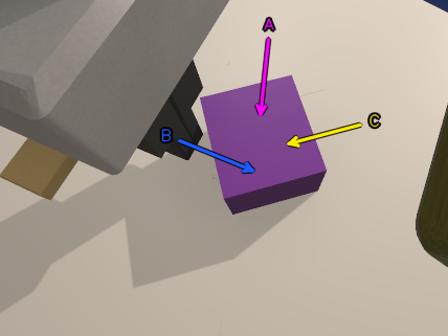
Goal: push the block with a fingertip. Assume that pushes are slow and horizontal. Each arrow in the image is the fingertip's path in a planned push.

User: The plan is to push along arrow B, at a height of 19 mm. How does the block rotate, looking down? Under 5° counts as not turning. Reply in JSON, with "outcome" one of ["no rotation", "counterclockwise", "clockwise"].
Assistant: {"outcome": "counterclockwise"}
